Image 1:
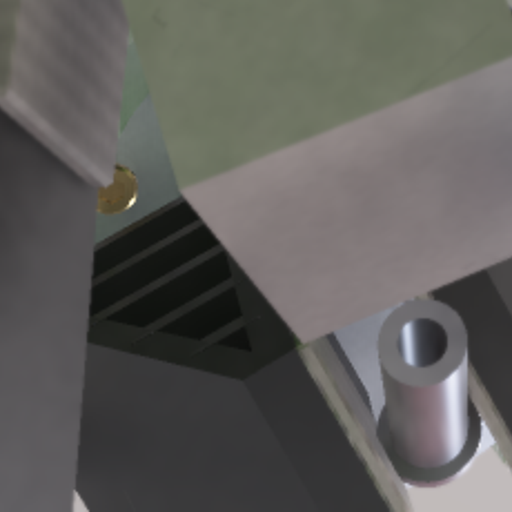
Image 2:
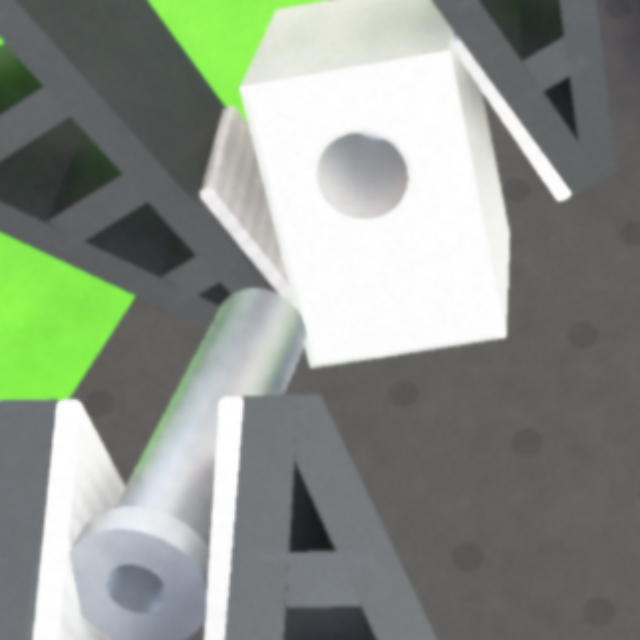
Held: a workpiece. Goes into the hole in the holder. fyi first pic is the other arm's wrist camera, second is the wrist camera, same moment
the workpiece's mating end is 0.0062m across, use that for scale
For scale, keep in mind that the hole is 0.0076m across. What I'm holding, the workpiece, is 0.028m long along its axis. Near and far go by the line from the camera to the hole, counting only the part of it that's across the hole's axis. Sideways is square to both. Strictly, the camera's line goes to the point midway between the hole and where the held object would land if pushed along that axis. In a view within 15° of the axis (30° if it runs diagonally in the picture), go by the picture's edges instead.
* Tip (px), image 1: (422, 342)
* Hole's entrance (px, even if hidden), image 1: (393, 155)
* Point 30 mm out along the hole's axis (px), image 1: (480, 314)
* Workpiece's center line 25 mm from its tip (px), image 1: (428, 426)
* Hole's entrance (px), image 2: (361, 179)
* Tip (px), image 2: (262, 328)
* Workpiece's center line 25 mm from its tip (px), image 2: (153, 554)
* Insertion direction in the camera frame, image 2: [0.01, -0.47, 0.88]
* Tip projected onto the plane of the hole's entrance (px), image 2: (308, 181)
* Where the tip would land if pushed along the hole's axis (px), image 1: (326, 192)
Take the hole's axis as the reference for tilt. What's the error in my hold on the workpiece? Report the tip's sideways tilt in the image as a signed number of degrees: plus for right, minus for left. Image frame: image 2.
5°
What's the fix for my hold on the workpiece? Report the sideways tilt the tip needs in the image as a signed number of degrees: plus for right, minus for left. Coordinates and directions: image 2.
-5°
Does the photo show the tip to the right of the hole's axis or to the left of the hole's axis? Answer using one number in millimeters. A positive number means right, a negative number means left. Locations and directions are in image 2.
-4.1
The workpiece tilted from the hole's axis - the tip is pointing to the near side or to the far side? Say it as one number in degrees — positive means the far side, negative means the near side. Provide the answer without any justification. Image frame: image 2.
-9
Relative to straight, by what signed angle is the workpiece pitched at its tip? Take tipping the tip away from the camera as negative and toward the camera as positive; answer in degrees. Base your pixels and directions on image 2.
+9°
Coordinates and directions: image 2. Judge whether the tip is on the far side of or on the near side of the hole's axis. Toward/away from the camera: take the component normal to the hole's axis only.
Far side
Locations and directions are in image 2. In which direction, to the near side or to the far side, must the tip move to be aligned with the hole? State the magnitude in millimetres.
Near side, 1.4 mm
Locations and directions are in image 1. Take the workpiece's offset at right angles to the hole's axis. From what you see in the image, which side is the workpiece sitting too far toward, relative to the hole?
The left
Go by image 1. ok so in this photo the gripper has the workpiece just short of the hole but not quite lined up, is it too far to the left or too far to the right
too far to the left
